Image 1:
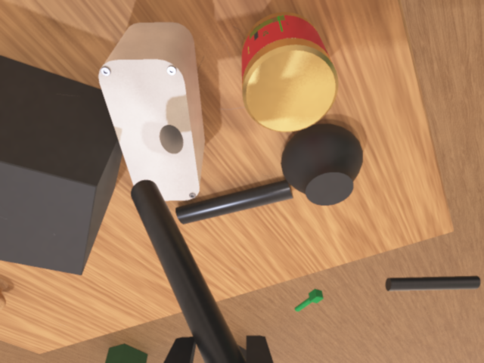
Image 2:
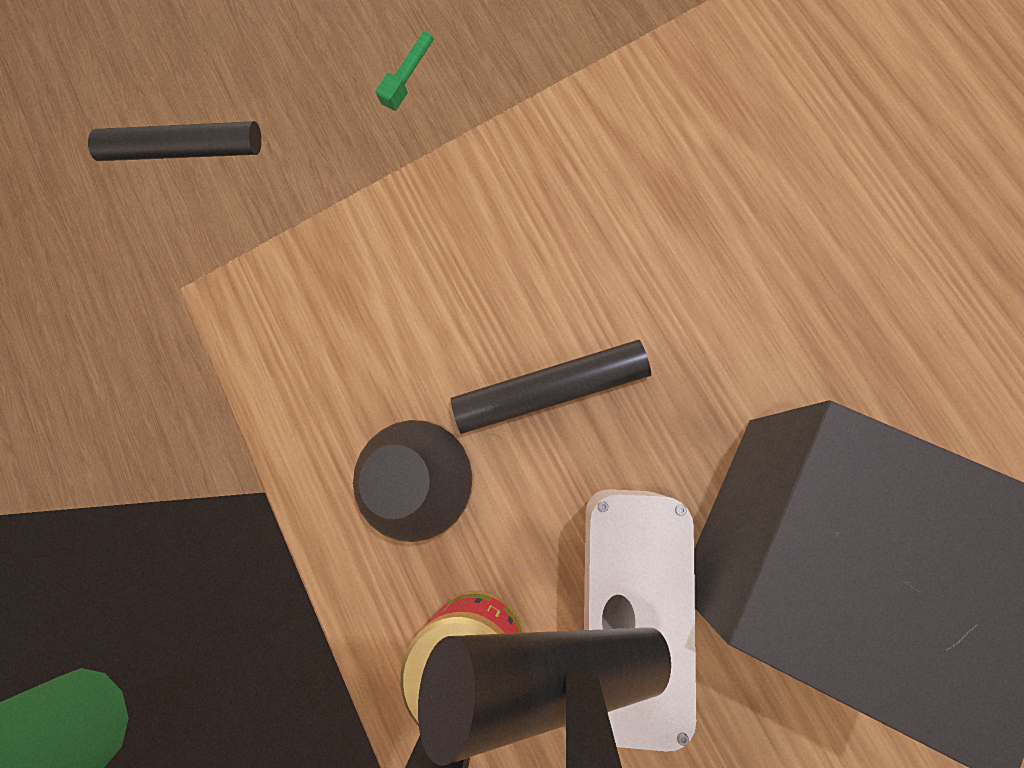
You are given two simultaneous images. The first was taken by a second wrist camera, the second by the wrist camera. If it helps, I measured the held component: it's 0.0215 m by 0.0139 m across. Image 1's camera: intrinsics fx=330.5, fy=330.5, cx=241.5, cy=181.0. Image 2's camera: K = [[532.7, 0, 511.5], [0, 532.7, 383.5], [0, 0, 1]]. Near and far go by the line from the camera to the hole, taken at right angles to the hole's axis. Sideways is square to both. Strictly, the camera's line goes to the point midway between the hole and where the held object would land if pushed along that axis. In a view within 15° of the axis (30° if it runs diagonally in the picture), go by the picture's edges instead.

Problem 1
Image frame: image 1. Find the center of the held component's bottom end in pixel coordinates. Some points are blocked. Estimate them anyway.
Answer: (145, 192)

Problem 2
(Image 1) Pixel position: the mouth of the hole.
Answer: (171, 139)

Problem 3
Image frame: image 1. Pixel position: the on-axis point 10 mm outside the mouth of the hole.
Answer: (169, 150)

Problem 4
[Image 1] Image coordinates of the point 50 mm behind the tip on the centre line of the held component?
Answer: (185, 278)

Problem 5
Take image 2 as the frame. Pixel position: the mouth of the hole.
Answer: (618, 621)

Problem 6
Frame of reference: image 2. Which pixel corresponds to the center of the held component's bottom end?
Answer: (651, 661)

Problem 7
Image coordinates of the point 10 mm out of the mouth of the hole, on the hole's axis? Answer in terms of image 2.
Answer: (621, 628)

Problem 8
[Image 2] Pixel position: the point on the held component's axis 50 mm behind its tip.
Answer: (586, 672)

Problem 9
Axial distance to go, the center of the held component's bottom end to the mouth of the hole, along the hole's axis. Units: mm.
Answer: 44.9 mm

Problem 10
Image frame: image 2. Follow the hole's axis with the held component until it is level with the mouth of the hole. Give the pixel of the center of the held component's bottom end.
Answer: (634, 623)

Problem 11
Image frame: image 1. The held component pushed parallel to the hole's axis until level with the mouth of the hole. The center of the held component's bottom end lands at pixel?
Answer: (160, 139)

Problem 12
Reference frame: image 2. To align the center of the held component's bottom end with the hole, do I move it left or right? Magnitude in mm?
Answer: Left, 6.1 mm

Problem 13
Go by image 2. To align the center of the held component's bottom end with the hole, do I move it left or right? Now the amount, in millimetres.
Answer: Left, 6.1 mm

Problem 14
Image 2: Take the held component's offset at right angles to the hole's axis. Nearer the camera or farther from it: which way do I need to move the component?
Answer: Nearer the camera.

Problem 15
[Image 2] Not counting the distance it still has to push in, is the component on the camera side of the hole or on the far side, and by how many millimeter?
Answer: On the far side, 3.2 mm.

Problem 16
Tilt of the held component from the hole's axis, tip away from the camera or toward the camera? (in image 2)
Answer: Away

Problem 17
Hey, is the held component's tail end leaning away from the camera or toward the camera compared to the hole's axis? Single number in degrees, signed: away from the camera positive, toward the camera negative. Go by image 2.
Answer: -23

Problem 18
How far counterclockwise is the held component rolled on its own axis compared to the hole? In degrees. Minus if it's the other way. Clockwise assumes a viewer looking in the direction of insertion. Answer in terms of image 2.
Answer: 1

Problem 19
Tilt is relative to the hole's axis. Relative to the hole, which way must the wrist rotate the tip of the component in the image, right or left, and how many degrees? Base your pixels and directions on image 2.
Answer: Left, 22 degrees

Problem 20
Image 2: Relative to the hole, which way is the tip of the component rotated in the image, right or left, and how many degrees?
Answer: Right, 22 degrees

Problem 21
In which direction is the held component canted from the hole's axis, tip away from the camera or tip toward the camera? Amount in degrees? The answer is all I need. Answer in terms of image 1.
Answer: Toward, 1 deg

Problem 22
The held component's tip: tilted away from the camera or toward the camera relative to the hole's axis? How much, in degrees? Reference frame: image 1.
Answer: Toward, 1 deg

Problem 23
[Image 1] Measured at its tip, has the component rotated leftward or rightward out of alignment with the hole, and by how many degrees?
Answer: Leftward, 31°
